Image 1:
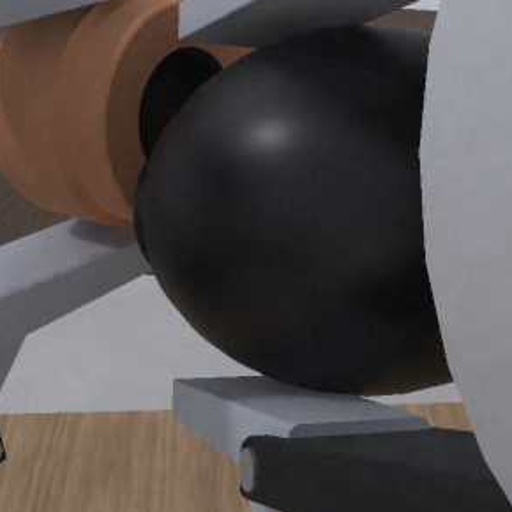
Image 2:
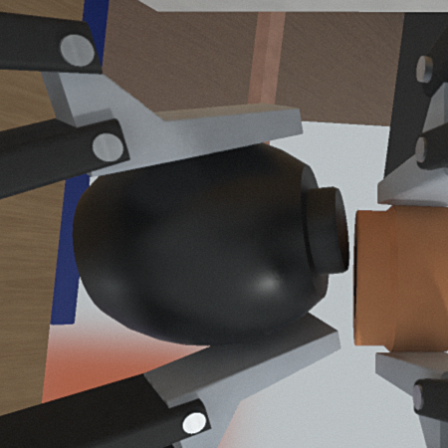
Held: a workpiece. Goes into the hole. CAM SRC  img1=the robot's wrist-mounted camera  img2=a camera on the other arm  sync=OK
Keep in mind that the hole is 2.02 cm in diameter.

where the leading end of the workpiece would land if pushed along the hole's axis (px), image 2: (357, 230)

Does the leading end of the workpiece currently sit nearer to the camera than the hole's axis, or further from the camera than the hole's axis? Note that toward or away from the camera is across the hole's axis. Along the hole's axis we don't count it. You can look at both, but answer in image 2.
nearer

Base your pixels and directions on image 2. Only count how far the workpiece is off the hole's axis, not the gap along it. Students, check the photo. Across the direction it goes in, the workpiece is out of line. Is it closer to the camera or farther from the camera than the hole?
Closer
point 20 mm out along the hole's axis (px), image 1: (297, 133)
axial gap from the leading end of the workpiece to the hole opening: 3 mm
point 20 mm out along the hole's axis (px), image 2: (270, 276)

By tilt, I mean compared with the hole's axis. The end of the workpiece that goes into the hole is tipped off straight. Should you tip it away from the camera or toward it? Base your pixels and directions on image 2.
away
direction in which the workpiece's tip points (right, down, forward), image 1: [-0.88, -0.02, 0.47]
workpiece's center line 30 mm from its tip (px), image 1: (362, 211)

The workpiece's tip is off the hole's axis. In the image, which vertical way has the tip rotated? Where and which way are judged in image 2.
Up

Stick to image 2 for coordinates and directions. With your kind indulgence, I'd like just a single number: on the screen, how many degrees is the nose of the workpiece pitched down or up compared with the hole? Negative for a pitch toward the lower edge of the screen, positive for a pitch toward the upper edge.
+7°

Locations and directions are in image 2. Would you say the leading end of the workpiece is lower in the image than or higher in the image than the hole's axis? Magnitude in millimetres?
higher, 11 mm
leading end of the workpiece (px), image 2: (342, 229)
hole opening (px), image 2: (355, 278)
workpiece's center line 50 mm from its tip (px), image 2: (124, 250)
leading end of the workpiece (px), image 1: (174, 211)
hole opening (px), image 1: (187, 116)
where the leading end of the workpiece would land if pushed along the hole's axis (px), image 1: (158, 207)

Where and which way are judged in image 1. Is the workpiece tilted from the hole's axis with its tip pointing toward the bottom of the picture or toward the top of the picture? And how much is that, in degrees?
down, 10°

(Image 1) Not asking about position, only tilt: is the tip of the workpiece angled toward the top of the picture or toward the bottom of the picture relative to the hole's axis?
down

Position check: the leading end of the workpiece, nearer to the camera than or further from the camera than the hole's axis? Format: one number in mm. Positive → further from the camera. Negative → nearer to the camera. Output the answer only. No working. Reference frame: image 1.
-3

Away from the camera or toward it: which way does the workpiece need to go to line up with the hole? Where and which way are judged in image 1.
away
